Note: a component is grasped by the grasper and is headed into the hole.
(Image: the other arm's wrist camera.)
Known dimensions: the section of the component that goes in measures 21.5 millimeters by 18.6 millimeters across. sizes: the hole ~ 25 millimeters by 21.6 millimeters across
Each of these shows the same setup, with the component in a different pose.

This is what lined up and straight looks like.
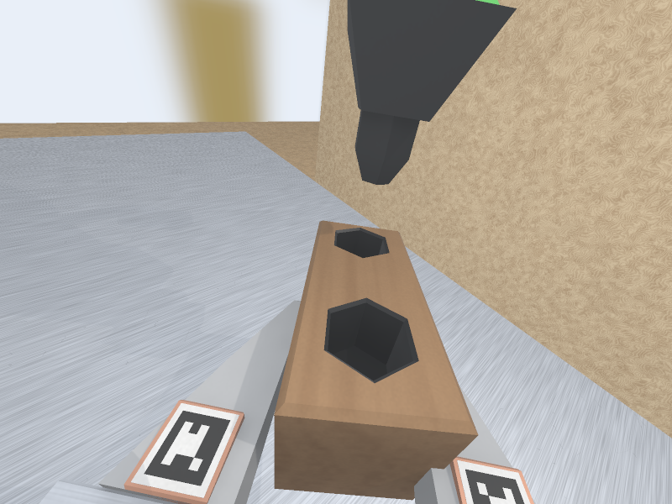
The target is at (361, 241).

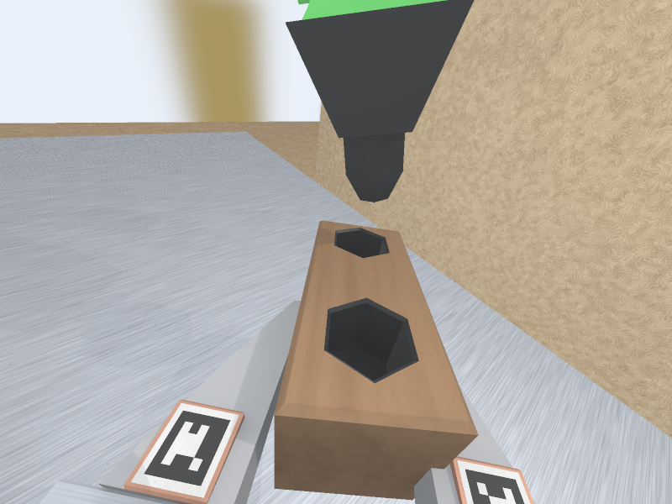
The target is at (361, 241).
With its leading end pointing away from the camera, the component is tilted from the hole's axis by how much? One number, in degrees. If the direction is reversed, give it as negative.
+3
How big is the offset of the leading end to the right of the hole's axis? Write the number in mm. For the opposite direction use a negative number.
+1

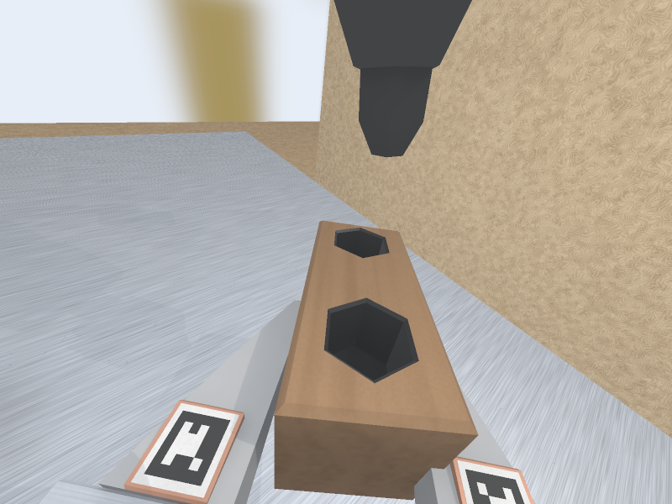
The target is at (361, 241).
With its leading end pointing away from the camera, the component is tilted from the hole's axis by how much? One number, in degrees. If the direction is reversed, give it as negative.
+4
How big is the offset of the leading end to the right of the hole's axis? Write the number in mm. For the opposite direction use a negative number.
+2

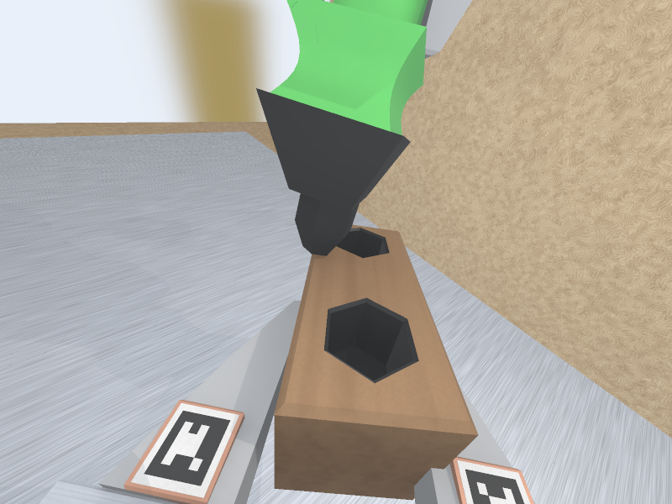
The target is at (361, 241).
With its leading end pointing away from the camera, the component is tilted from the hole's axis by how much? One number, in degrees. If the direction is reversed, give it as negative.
-5
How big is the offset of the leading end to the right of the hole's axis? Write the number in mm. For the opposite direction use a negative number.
-17

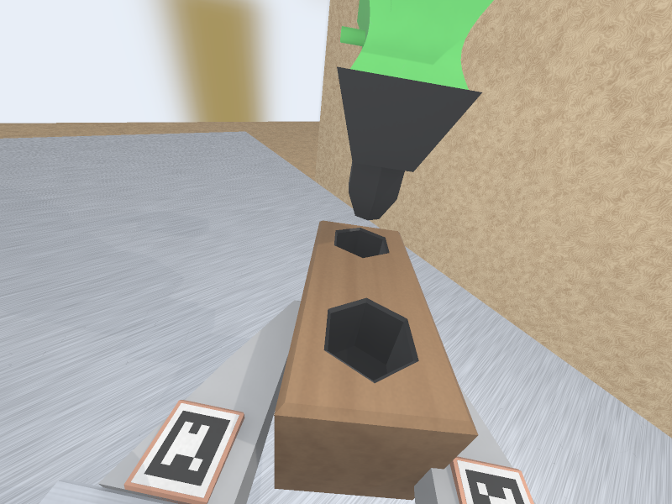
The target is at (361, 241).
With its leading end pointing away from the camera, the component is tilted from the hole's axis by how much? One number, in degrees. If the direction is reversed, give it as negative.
0
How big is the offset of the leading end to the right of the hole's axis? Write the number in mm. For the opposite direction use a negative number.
0

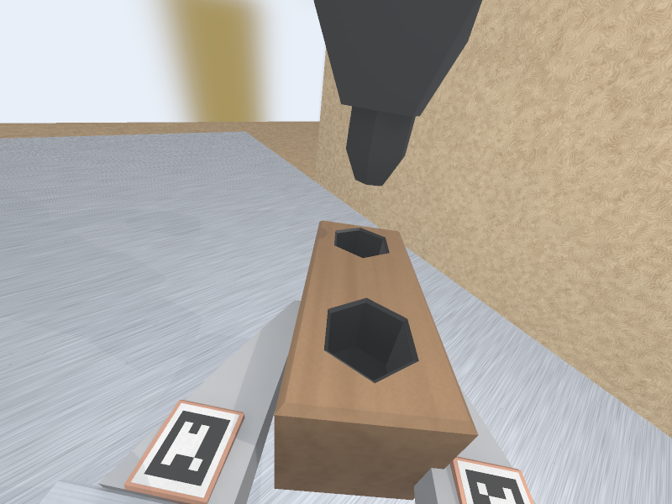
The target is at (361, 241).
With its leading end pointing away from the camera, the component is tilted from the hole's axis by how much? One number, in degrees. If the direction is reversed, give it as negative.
0
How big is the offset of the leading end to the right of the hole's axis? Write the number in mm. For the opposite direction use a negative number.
-2

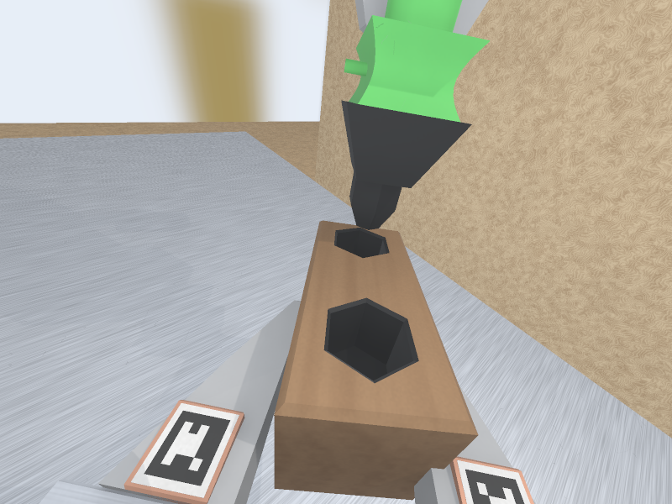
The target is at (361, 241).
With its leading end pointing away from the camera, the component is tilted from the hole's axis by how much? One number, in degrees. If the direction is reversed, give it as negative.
0
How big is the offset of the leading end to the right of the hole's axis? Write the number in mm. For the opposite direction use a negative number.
+1

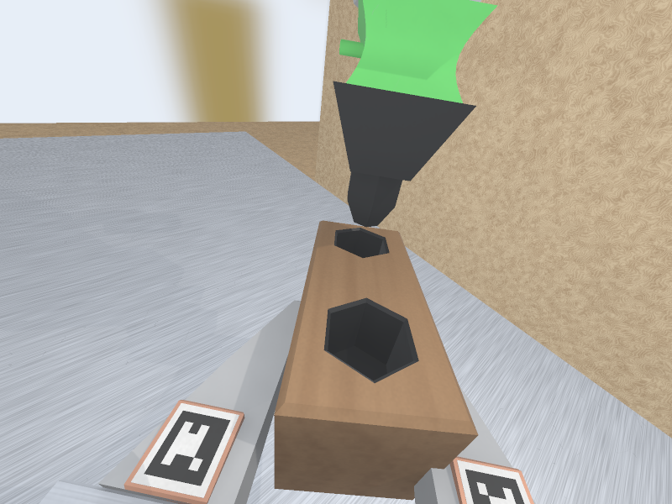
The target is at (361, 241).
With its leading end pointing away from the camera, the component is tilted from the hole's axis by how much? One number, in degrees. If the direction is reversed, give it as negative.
0
